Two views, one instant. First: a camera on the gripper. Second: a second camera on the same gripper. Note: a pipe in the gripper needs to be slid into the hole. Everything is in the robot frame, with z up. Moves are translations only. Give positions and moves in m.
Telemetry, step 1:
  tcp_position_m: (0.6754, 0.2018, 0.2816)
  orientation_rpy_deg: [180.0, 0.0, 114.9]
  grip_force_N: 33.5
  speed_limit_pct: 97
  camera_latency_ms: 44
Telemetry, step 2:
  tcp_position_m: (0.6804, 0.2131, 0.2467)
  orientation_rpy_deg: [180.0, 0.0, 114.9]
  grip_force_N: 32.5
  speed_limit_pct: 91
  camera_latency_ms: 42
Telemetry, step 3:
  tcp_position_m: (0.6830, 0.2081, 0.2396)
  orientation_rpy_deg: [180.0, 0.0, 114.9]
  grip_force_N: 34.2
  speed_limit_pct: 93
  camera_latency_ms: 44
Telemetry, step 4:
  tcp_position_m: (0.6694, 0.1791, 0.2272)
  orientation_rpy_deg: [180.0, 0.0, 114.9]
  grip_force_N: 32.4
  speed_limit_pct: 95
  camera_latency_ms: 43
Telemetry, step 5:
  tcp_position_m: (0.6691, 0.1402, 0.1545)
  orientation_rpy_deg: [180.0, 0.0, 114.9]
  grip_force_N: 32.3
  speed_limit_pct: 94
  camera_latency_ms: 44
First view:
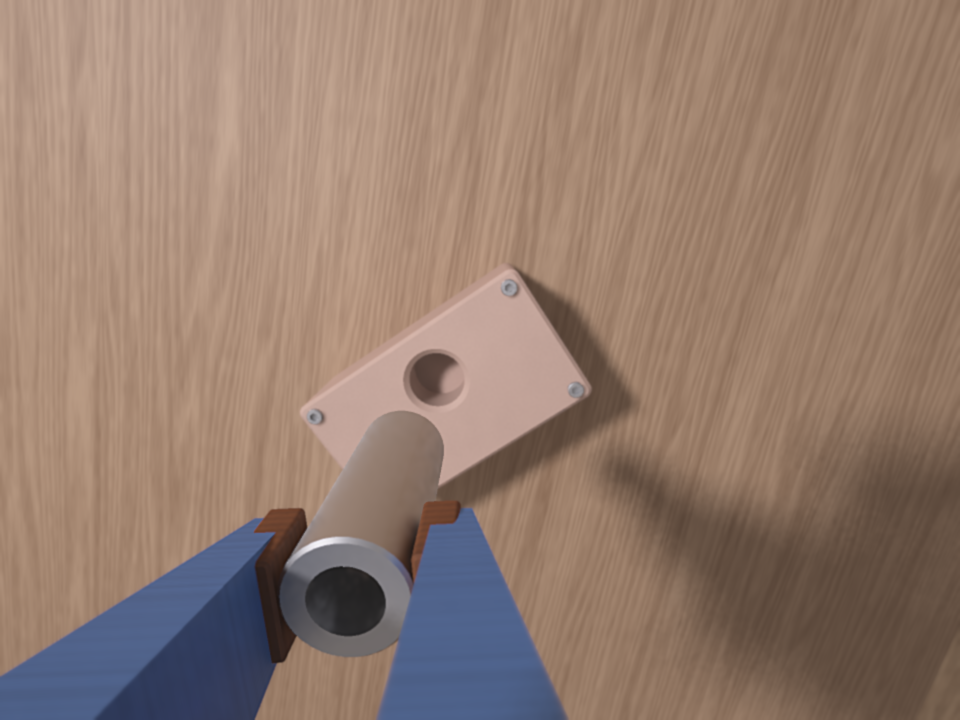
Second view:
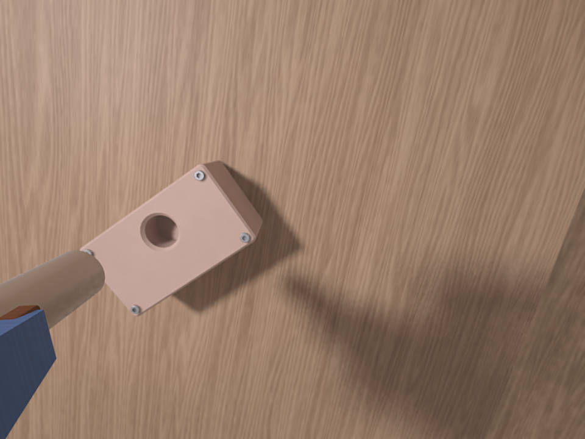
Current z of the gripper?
0.1545 m
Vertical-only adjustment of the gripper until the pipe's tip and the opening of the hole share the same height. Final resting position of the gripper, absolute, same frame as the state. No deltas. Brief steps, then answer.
Now at (0.6691, 0.1402, 0.1545)
Move by (0.0000, 0.0000, -0.0726)
x: 0.6691 + 0.0000 = 0.6691
y: 0.1402 + 0.0000 = 0.1402
z: 0.1545 - 0.0726 = 0.0819
Final answer: (0.6691, 0.1402, 0.0819)
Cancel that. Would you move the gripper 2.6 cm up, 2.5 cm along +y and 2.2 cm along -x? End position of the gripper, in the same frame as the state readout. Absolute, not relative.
(0.6471, 0.1652, 0.1805)
